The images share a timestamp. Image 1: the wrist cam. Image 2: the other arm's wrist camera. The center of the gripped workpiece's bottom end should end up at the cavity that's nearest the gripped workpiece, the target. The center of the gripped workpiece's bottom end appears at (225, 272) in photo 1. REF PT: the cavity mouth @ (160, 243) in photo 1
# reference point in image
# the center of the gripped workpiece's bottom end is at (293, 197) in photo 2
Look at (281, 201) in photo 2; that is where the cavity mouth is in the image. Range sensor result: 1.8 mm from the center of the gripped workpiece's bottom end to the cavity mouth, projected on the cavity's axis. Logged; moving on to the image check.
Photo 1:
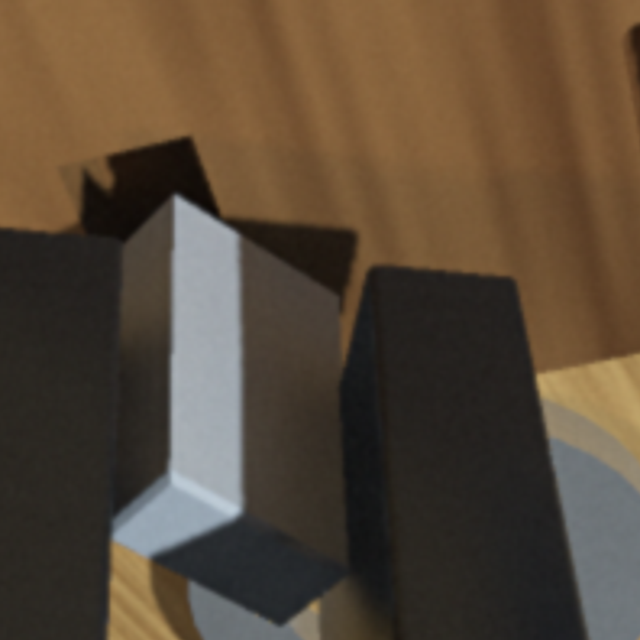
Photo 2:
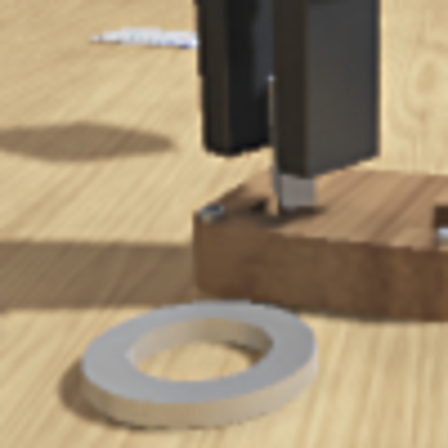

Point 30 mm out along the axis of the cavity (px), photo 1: (153, 579)
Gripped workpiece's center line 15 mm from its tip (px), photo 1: (226, 431)
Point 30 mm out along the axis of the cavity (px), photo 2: (276, 68)
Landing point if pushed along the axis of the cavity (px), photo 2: (293, 206)
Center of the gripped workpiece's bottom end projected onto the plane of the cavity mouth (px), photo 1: (225, 254)

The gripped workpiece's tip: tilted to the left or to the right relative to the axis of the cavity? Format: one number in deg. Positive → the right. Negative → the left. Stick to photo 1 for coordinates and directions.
0

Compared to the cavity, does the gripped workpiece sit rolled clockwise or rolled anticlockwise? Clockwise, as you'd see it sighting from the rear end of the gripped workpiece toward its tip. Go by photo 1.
Anticlockwise

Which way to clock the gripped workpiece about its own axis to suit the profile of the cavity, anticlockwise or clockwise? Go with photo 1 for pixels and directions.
Clockwise

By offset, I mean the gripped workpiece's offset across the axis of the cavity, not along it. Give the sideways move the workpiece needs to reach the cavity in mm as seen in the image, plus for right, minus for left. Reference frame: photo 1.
-4.4 mm

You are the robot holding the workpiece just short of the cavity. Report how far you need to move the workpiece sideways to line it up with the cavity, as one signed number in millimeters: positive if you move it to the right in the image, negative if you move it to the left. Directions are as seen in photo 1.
-4.4 mm

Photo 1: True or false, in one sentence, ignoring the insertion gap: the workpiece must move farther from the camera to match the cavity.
False, it must not move farther from the camera.

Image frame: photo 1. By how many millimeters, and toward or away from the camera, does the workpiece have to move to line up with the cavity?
0.9 mm toward the camera.

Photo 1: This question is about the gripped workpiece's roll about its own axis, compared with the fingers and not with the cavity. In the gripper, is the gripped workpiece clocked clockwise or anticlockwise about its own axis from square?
Clockwise
